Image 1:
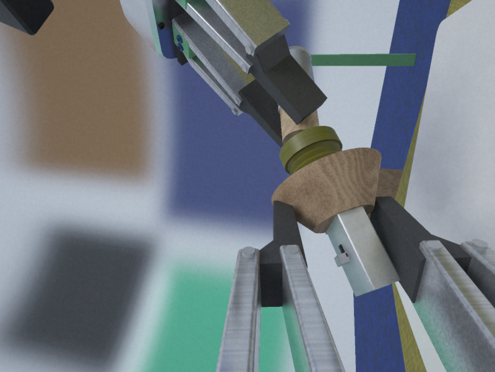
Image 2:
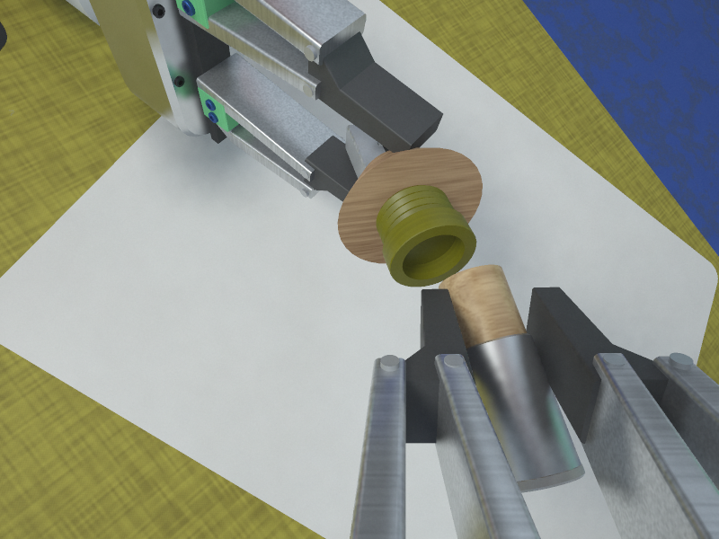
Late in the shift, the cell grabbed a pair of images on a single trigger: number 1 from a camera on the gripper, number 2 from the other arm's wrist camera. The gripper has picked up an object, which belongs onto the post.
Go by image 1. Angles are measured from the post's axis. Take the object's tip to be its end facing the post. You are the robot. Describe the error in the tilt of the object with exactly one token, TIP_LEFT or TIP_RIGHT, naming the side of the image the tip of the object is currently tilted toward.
TIP_LEFT
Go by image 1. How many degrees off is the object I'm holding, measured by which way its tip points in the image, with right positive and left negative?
-16.0°
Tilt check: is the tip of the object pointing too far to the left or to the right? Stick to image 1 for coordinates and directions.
left
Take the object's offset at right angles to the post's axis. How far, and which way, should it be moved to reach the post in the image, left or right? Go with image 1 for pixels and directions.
2.6 mm left
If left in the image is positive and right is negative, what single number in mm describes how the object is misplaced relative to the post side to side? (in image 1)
-2.6 mm
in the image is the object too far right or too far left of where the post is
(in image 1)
too far right
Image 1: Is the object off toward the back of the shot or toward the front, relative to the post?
Toward the front
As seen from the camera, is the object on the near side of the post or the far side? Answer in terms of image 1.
near
